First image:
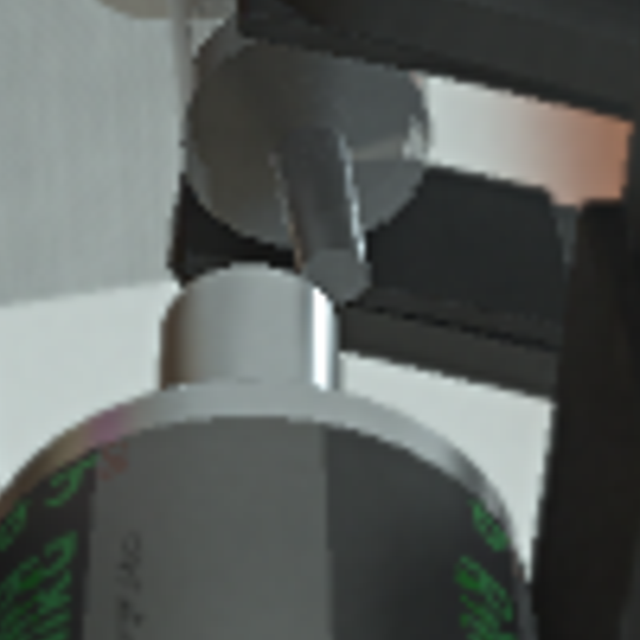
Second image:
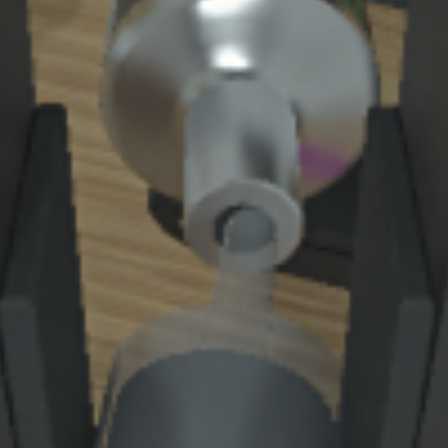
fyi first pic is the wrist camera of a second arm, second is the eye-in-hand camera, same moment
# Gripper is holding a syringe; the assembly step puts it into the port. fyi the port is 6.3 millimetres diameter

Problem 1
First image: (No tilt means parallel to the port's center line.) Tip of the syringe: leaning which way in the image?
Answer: Right
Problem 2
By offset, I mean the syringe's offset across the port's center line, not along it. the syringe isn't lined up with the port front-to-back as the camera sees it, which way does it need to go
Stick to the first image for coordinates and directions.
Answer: forward, toward the camera
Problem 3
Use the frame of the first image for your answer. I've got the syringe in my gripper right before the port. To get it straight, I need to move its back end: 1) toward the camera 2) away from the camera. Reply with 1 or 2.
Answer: 1
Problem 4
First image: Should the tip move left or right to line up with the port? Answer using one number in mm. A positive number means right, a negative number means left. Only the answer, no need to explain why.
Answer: -5.9
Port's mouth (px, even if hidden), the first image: (249, 333)
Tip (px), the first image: (334, 276)
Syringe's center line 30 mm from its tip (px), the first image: (297, 95)
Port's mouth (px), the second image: (243, 229)
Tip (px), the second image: (253, 227)
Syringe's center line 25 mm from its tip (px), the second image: (225, 427)
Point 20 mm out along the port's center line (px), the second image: (245, 365)
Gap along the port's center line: 7.4 mm
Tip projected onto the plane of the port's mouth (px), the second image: (251, 181)
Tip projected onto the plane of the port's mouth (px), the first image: (338, 340)
